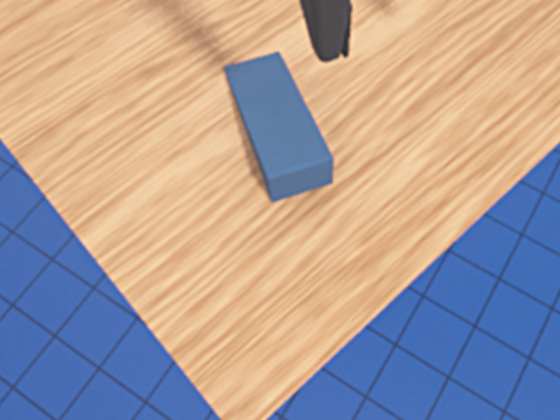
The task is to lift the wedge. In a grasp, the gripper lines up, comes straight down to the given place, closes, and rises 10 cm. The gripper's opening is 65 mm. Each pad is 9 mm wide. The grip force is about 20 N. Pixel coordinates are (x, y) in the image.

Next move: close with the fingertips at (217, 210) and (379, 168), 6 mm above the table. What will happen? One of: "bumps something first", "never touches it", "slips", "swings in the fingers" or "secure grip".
secure grip
